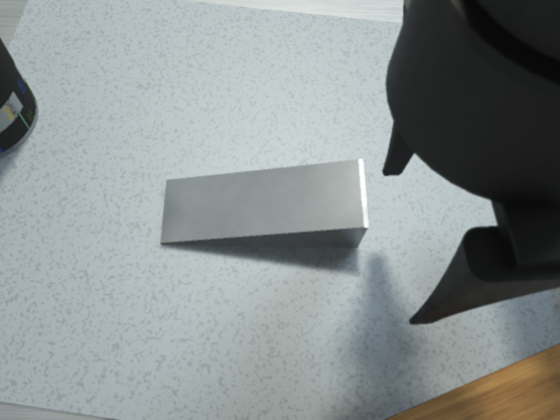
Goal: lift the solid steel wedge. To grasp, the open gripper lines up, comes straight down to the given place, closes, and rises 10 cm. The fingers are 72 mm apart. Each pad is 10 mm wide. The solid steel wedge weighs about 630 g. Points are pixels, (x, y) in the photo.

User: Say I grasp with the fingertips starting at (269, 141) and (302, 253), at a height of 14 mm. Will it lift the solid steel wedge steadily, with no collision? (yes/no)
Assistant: yes
